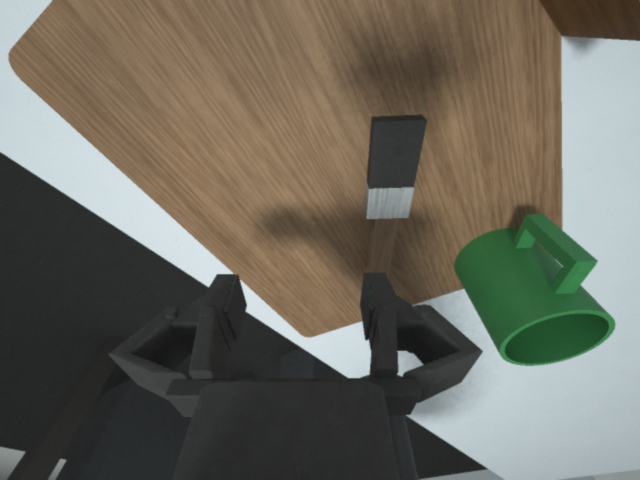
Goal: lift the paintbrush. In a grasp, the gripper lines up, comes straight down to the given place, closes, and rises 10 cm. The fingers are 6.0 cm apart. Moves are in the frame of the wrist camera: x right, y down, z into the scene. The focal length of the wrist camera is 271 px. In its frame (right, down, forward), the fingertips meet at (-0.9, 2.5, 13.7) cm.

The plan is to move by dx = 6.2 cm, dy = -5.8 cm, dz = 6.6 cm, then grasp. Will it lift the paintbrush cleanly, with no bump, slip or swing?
Yes

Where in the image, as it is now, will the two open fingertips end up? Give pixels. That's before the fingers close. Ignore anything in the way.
(350, 196) and (430, 195)

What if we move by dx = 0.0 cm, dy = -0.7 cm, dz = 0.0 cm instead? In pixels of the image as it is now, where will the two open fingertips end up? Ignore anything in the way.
(243, 275) and (361, 274)

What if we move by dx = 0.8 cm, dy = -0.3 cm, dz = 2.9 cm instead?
(269, 276) and (366, 275)

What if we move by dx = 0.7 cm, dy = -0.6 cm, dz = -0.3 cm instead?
(256, 280) and (377, 278)

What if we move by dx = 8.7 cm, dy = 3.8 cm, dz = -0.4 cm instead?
(416, 368) and (538, 367)
